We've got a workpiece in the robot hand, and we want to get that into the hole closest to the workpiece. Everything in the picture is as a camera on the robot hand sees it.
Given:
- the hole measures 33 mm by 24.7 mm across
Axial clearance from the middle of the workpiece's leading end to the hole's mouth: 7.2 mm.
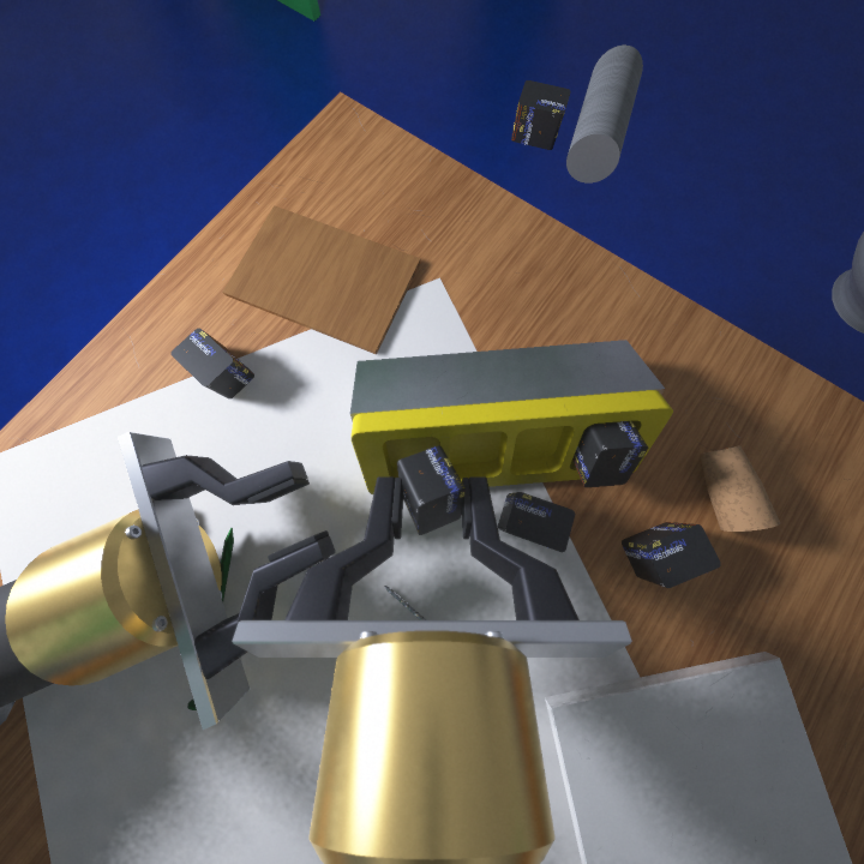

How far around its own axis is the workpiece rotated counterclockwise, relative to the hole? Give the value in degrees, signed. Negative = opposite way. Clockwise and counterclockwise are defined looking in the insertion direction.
-3
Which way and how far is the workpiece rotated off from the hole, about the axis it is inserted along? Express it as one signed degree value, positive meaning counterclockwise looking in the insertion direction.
-3°
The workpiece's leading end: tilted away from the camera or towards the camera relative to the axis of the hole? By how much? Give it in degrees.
Towards, 4°
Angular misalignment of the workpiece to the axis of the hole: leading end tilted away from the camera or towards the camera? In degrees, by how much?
Towards, 4°
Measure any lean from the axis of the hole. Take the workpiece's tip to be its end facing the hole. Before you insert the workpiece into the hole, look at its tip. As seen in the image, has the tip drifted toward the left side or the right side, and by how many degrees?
The left side, 21 degrees
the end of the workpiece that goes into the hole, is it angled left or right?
left
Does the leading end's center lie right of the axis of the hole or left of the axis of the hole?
Right
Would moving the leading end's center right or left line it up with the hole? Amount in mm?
Left, 3 mm
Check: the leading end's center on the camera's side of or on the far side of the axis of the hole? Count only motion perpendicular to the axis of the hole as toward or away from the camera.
Camera's side
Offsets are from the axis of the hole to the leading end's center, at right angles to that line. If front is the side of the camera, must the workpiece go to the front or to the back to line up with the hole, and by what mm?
To the back, 3 mm.
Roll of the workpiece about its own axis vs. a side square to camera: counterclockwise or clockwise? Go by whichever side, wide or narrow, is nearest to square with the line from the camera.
Clockwise
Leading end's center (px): x=420, y=471
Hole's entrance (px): x=413, y=462
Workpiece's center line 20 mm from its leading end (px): x=439, y=510
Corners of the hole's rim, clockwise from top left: x=380, y=440, x=440, y=435, x=442, y=481, x=391, y=485
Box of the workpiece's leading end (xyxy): [396, 444, 442, 494]
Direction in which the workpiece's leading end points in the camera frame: [-0.41, -0.72, 0.56]
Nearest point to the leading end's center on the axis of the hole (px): x=414, y=475
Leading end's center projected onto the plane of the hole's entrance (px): x=419, y=457
